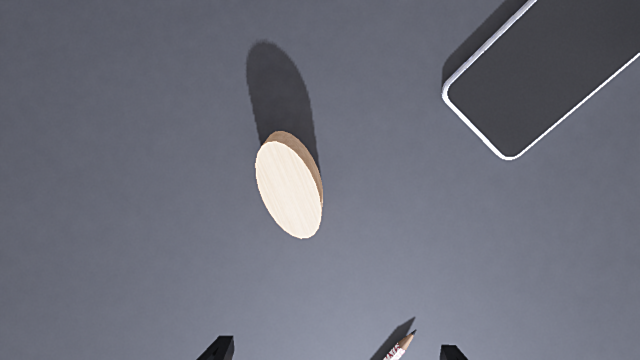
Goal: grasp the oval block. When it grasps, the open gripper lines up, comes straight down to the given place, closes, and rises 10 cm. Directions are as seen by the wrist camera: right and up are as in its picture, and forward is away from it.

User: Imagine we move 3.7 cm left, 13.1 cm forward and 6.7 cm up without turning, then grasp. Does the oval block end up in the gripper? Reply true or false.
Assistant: true

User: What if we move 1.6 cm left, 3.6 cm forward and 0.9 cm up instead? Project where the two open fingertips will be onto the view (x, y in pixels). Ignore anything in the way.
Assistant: [215, 290] and [379, 296]

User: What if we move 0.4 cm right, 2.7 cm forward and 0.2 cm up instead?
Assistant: [256, 311] and [428, 317]
